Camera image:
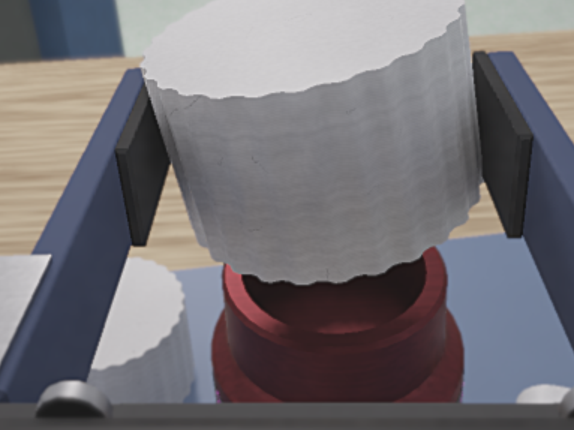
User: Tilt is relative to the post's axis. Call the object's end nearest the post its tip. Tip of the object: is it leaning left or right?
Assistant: Right.
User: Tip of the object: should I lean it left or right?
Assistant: Left.
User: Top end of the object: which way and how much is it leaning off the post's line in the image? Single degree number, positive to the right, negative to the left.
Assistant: -9°
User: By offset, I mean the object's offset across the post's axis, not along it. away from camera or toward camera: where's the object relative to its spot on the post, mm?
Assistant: toward camera, 4.1 mm
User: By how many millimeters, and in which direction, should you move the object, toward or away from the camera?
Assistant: 4.1 mm away from the camera
